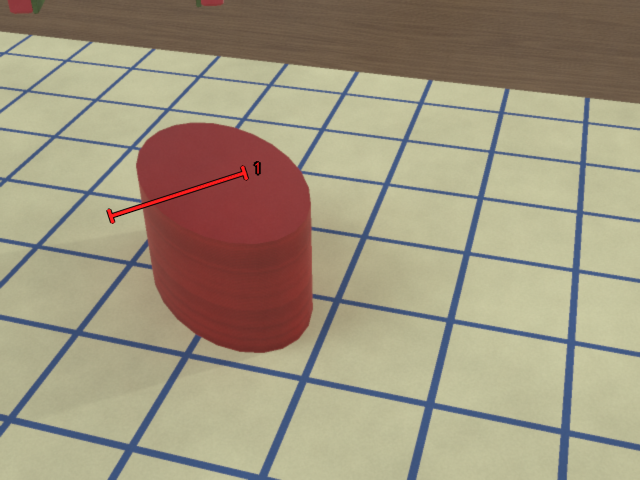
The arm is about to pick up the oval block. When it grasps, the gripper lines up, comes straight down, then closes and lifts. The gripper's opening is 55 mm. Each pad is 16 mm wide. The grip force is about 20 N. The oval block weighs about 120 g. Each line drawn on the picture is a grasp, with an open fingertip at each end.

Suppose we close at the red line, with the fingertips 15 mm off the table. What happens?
It slips out as the fingers close.

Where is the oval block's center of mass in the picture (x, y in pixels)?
(225, 230)
